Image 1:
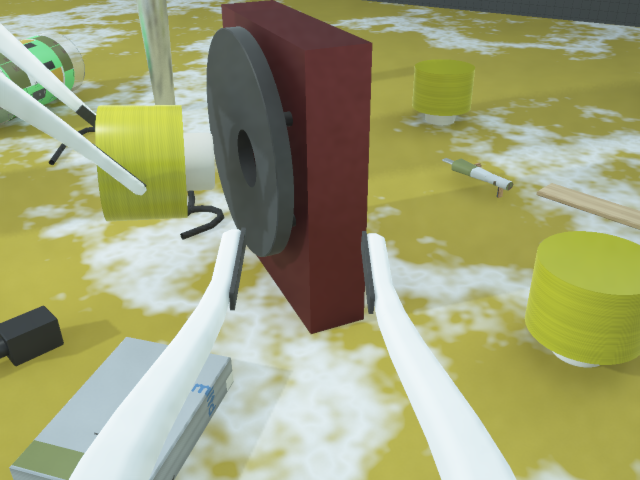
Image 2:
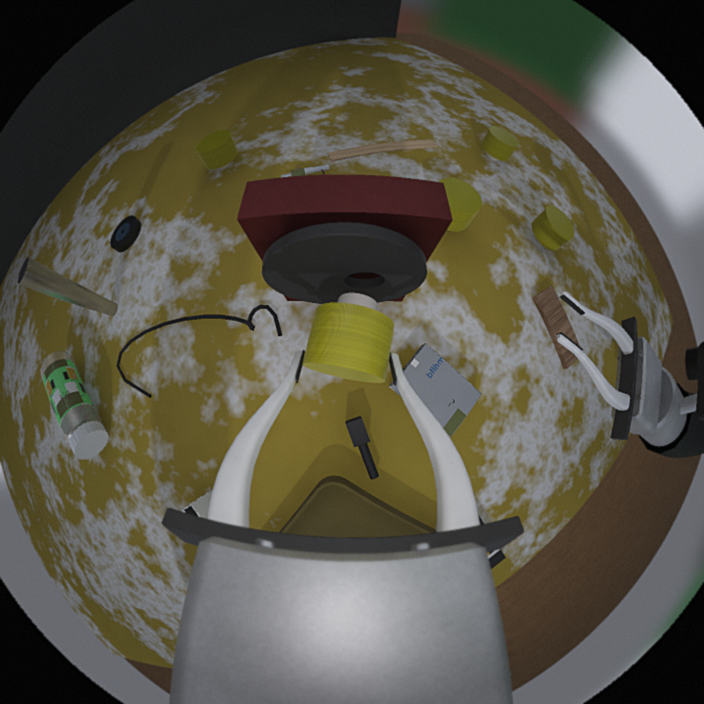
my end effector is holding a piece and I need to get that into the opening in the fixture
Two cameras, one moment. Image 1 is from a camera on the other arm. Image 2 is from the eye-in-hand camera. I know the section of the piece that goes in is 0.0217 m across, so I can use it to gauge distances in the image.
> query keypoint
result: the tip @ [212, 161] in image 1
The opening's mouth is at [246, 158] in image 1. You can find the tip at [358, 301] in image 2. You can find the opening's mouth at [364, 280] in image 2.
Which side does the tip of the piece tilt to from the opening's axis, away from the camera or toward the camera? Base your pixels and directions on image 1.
toward
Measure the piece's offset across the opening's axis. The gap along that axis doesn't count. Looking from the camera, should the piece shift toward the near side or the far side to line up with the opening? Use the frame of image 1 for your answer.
Near side
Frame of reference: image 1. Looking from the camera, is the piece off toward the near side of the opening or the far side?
Far side
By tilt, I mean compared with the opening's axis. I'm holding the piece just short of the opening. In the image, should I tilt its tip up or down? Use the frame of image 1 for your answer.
Up
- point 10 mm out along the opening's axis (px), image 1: [221, 163]
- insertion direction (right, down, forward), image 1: [0.91, -0.21, 0.35]
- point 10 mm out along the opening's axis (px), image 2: [364, 297]
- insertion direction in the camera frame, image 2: [0.00, -0.99, 0.13]
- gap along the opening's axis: 0.0124 m
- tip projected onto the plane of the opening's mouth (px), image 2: [358, 280]
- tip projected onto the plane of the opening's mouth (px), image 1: [243, 156]
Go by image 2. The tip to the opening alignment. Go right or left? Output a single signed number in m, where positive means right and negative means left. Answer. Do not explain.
0.0035
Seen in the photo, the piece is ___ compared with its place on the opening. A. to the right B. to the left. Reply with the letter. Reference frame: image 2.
B
